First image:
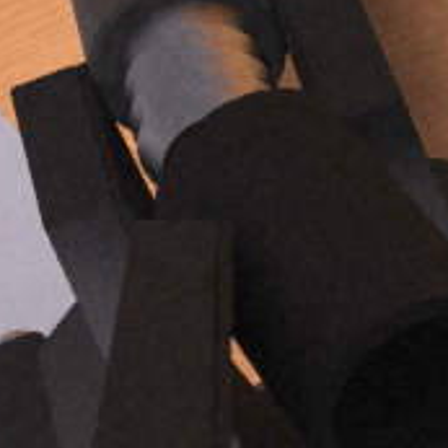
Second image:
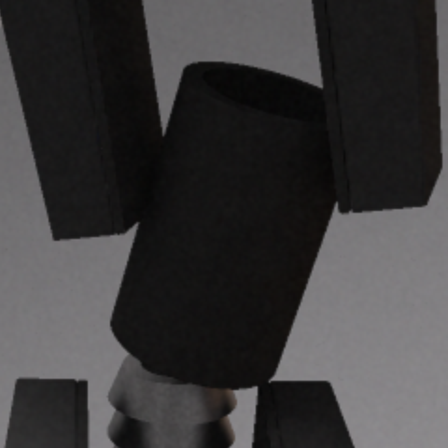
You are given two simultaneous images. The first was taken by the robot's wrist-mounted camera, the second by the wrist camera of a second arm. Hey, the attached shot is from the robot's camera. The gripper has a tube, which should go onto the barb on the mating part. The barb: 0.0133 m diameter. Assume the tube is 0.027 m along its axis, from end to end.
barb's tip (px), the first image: (223, 165)
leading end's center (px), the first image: (250, 175)
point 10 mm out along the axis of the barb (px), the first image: (247, 239)
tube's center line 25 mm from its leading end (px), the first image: (402, 371)
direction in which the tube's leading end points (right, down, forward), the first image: [-0.40, -0.54, 0.74]
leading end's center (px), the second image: (192, 345)
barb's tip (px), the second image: (173, 364)
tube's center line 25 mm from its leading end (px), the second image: (266, 116)
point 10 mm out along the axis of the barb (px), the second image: (177, 271)
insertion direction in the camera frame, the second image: [0.00, 0.95, 0.31]
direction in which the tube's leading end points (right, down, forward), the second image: [-0.22, 0.88, 0.41]
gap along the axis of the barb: 2 mm
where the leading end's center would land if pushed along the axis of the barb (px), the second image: (191, 366)
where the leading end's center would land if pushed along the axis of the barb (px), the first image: (244, 159)
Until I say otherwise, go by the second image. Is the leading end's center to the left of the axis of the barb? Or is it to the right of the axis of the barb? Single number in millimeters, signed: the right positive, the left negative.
+2
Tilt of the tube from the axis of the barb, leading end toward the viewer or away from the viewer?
away
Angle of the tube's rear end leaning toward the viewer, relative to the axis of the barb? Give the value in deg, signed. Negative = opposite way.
+5
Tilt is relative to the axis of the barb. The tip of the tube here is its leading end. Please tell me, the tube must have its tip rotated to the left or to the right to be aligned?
To the right.
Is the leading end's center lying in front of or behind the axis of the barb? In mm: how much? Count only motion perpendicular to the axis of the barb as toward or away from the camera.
0 mm
